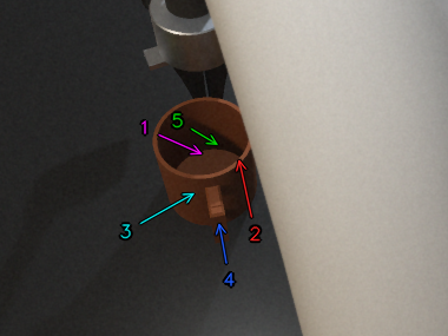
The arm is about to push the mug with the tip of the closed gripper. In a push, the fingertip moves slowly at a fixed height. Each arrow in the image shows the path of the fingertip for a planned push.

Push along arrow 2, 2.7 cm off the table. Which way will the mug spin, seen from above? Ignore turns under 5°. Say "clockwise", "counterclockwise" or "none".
counterclockwise
